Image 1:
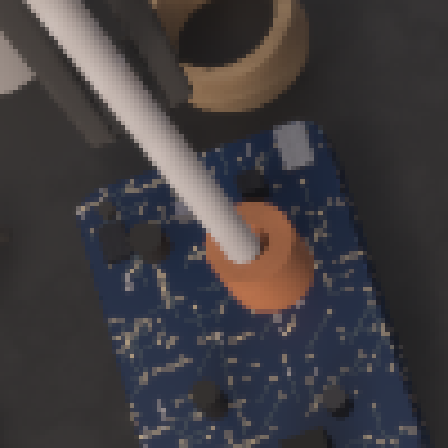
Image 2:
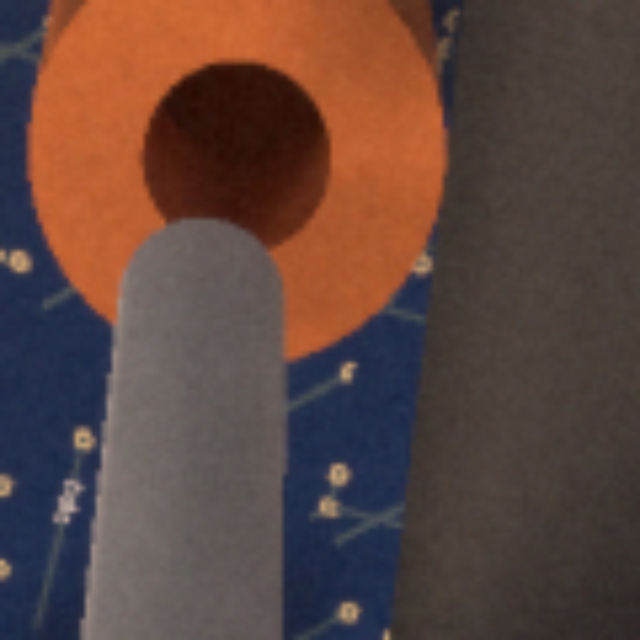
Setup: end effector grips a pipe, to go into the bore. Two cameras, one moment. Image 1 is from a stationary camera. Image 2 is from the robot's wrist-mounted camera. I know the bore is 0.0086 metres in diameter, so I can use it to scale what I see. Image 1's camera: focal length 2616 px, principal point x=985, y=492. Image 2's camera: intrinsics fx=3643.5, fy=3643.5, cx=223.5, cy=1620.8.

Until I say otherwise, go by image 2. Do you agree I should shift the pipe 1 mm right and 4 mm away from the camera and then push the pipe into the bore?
No. That move goes the wrong way. Move the pipe 1 mm right and 4 mm towards the camera. Then guide it straight in.
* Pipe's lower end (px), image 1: x=242, y=247
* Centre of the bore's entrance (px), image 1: x=248, y=242
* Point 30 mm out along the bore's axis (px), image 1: x=203, y=182
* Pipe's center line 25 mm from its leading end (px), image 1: x=204, y=197
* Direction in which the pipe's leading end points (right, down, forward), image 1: [0.04, 0.31, 0.95]
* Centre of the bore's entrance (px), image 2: x=236, y=159
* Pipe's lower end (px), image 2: x=201, y=302
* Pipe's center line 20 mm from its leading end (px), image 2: x=192, y=471
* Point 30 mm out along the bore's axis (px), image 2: x=227, y=398
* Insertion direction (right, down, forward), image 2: [0.01, -0.62, 0.78]
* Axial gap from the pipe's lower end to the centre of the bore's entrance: 7 mm
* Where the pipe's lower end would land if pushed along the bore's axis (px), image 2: x=204, y=250
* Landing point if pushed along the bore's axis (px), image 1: x=252, y=260

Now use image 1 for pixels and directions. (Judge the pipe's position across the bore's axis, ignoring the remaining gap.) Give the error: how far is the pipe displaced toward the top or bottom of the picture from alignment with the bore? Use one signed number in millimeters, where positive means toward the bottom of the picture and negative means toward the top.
+4 mm

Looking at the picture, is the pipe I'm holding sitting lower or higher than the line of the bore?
lower

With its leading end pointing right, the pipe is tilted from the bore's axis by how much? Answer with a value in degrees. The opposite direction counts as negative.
0.0
